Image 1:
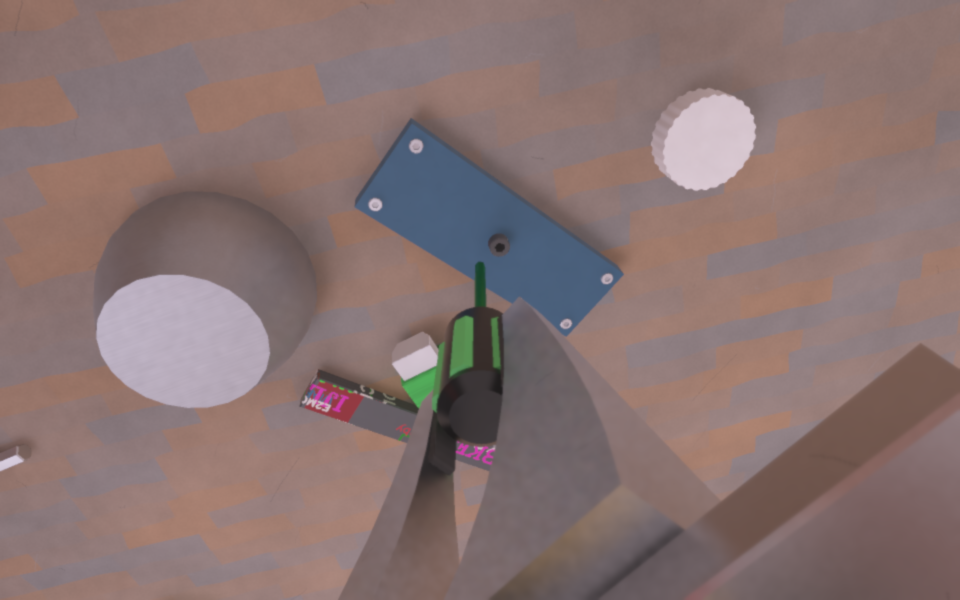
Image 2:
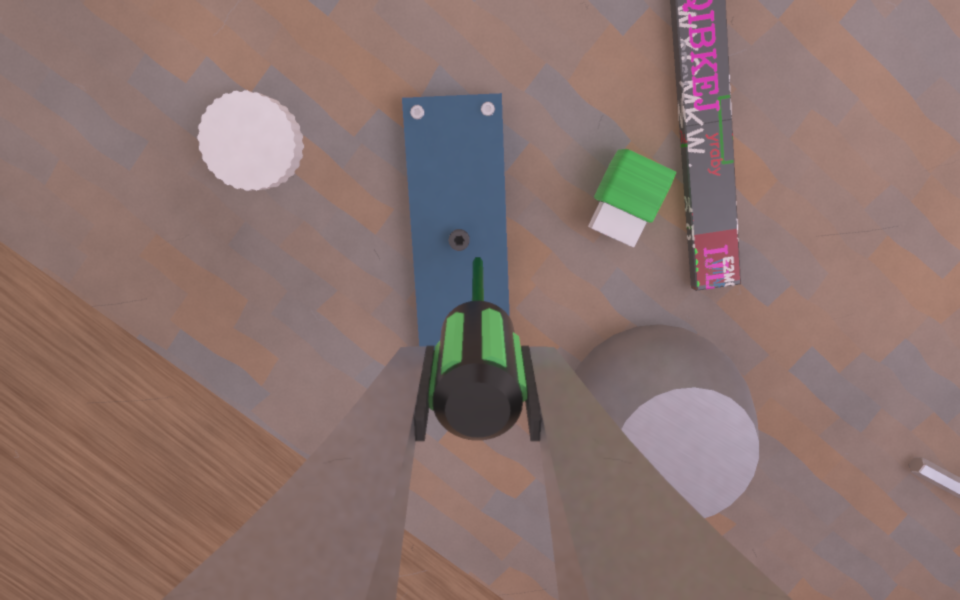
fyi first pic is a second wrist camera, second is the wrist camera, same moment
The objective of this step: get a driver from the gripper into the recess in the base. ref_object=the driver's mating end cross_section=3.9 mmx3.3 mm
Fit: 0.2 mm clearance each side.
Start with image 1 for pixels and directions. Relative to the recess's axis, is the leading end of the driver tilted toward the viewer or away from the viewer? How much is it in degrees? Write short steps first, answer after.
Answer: Leading end at (480, 265)
50 mm back along its center line: (480, 323)
If it were straight, that would be at (503, 341)
The difference has a component of 22.4 px toward the viewer
At about 2.79 px/mm, that's 22.4 / 2.79 = 8.0 mm
Its tail end leans asin(8.0 / 50) = 9° that way, so its leading end points away from the viewer
So: Away, 9°

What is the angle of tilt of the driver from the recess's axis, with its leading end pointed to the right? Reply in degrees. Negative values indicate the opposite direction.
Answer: 5
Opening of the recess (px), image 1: (500, 247)
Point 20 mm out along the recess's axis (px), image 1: (509, 271)
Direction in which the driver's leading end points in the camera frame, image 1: [0.00, -0.39, 0.92]
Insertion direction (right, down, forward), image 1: [-0.14, -0.50, 0.85]
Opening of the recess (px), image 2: (459, 240)
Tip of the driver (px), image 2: (477, 261)
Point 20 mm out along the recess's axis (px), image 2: (457, 247)
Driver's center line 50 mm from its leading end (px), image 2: (477, 318)
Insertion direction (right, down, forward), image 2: [-0.01, -0.22, 0.98]
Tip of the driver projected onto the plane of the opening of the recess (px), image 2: (477, 256)
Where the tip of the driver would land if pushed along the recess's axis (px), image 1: (476, 252)

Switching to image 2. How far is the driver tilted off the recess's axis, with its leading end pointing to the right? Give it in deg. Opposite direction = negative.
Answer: 0
